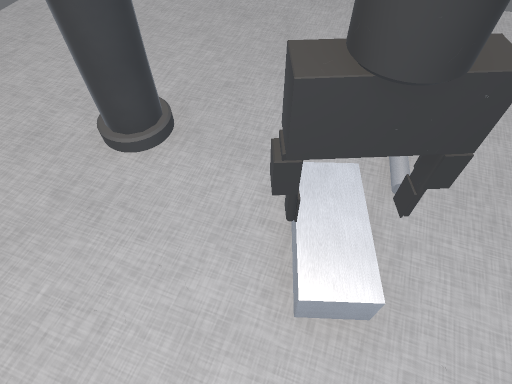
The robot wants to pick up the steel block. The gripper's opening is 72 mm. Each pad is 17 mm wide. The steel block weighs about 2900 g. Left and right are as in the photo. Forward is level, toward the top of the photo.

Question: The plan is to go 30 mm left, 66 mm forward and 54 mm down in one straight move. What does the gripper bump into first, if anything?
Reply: The steel block
